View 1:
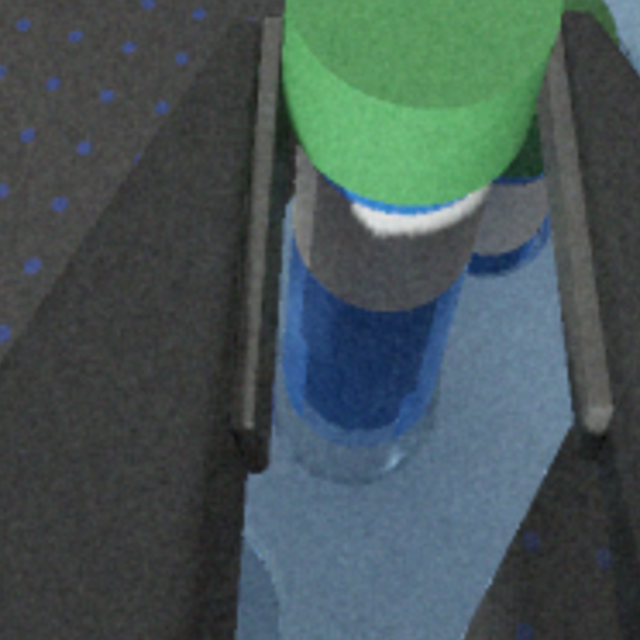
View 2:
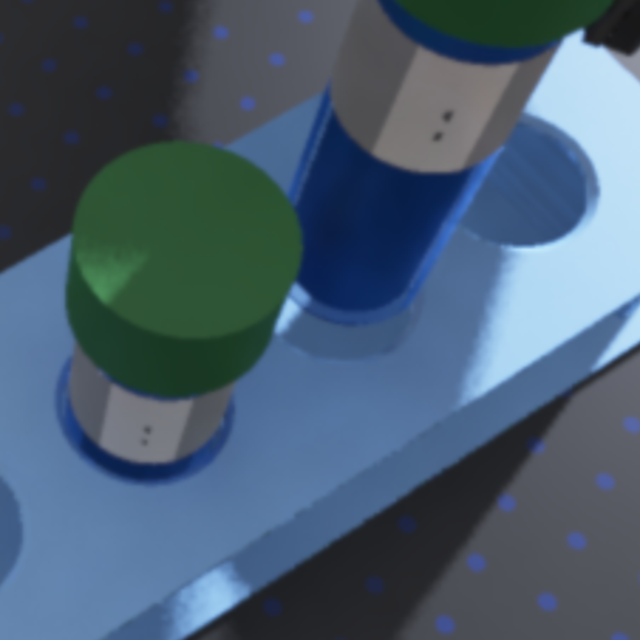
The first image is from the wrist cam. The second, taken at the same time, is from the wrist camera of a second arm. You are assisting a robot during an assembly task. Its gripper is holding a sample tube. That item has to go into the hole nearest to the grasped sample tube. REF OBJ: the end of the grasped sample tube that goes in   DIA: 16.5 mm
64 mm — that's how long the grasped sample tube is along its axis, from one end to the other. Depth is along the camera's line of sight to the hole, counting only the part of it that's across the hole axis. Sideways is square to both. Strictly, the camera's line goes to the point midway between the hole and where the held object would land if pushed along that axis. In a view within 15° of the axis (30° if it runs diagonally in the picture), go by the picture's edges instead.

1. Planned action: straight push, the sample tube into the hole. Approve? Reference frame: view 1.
Yes. It's lined up and straight, so guide it straight in.

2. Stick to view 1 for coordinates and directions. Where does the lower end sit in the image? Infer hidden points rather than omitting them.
(359, 363)

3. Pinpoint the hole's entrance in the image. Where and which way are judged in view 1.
(354, 383)

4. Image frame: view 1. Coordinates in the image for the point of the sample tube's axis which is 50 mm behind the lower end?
(405, 98)

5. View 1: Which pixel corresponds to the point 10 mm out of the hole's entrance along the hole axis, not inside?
(361, 344)

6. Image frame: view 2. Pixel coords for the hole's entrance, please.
(335, 286)

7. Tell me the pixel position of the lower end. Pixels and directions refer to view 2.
(344, 261)

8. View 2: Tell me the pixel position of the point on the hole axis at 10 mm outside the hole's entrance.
(355, 242)

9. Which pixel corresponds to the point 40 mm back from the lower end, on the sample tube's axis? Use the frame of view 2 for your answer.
(449, 38)

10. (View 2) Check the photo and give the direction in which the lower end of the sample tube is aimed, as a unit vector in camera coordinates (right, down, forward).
[0.02, 0.45, 0.89]

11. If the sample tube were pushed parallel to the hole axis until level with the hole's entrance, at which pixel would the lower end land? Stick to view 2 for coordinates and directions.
(334, 285)

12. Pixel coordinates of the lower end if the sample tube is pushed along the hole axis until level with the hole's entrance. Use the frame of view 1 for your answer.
(355, 384)
